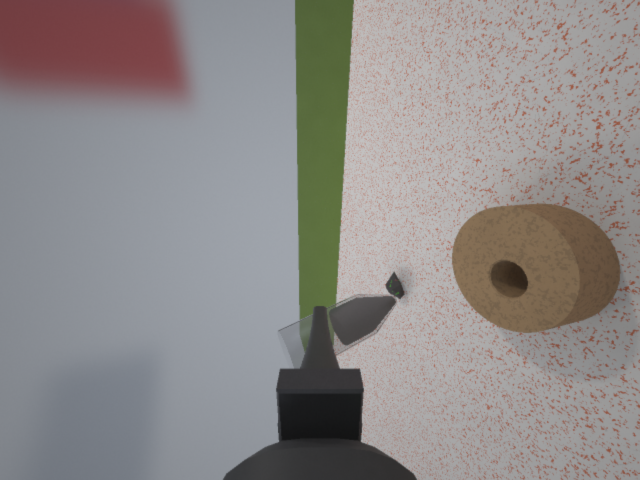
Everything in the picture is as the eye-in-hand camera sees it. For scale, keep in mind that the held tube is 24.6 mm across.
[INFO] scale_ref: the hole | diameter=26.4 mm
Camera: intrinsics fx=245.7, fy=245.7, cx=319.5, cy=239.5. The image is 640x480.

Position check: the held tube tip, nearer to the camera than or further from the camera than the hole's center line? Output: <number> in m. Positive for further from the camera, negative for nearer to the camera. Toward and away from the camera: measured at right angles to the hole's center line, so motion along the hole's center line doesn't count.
0.0013
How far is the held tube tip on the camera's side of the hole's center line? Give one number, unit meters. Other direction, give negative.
-0.0013
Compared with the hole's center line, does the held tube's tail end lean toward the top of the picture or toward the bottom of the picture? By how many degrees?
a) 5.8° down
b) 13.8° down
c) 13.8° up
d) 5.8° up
b
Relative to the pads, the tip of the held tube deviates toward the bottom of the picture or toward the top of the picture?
up
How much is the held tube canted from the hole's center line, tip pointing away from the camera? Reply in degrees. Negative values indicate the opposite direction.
3.0
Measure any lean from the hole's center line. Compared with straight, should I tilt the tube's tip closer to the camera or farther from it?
Closer to the camera.
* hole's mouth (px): (506, 279)
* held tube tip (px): (393, 299)
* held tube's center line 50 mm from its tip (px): (323, 335)
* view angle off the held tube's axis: 58.3°
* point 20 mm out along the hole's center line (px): (484, 283)
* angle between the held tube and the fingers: 63.6°
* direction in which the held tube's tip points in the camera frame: [0.88, -0.30, 0.37]
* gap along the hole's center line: 0.0907 m
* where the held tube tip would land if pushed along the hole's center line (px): (505, 279)
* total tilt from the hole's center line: 14.1°
